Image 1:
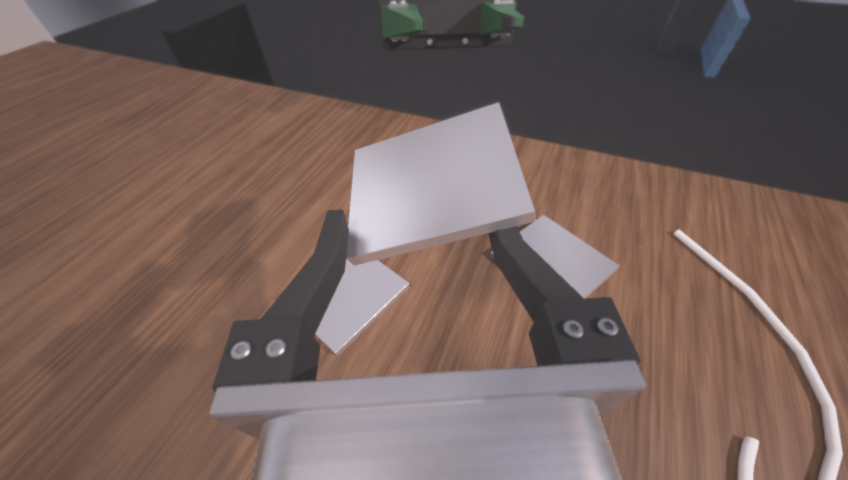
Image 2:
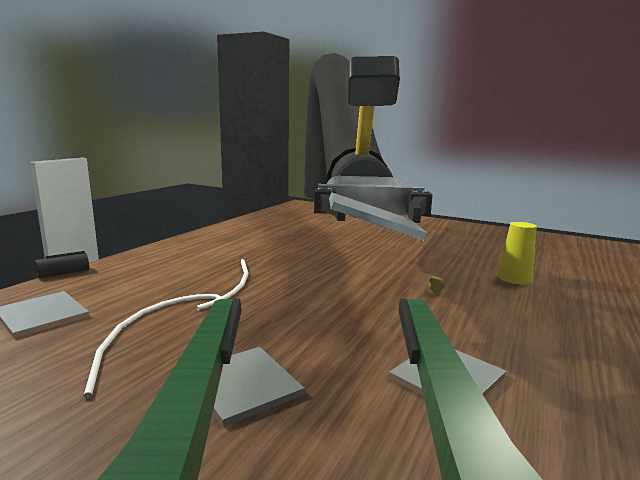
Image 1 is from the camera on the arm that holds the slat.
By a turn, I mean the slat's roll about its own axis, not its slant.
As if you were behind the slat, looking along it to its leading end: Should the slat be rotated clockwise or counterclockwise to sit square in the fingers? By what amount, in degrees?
clockwise, 17°
